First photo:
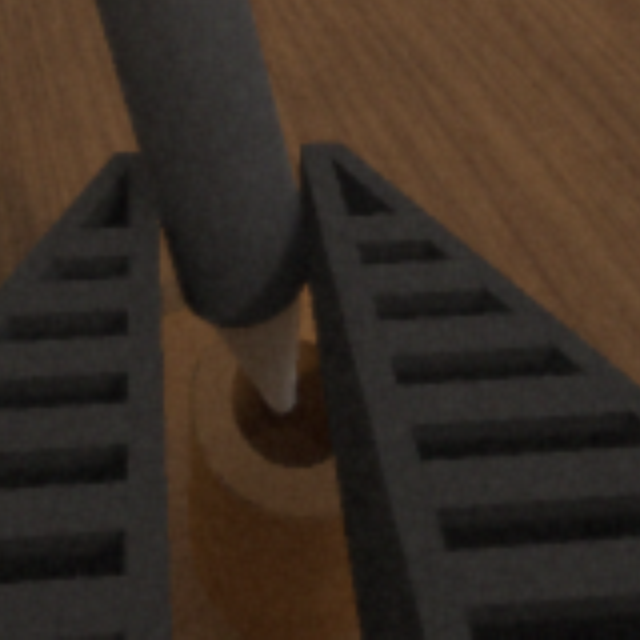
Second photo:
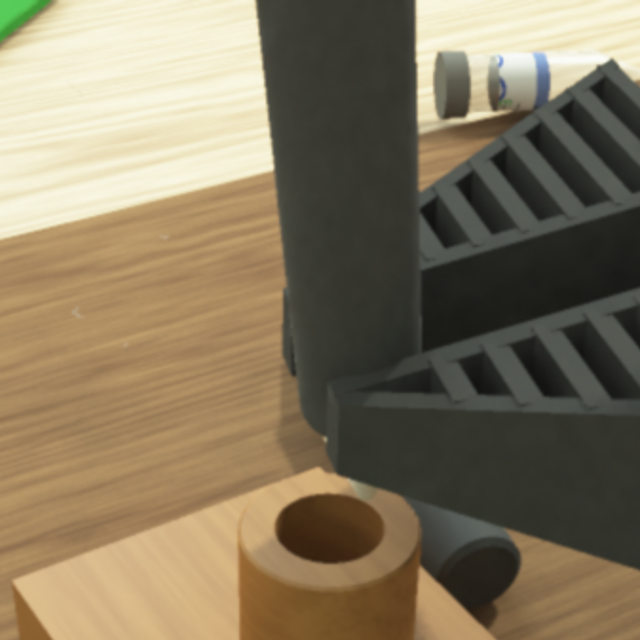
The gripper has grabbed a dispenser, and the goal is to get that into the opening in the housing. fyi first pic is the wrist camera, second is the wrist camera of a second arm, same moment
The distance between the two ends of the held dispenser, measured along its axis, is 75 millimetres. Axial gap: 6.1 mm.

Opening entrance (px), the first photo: [292, 398]
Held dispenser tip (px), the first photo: [282, 401]
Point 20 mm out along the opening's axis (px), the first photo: [300, 270]
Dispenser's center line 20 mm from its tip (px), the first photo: [239, 245]
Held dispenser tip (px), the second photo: [366, 492]
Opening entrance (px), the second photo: [329, 527]
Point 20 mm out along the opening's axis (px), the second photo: [333, 392]
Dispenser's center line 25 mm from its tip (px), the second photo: [357, 352]
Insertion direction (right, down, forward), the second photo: [0.00, 0.80, 0.60]
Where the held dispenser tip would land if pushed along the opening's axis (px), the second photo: [364, 532]
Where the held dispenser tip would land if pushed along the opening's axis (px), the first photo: [279, 439]
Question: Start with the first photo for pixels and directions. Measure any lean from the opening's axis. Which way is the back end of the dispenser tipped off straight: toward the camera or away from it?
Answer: The back end is tipped away from the camera.
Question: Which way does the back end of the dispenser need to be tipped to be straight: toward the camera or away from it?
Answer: The back end needs to be tipped toward the camera.
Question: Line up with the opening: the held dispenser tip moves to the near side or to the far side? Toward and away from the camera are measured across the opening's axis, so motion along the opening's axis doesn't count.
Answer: Far side
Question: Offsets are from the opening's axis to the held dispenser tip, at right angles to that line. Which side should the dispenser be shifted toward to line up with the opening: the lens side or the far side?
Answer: the far side
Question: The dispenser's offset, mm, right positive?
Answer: -1.0 mm
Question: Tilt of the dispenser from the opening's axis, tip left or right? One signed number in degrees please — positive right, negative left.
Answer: 14.6
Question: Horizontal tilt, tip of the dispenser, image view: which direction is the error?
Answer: Right
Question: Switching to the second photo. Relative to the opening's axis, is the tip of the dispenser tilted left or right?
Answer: Right
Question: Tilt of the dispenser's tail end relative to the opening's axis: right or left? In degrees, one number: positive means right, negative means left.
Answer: -3.9
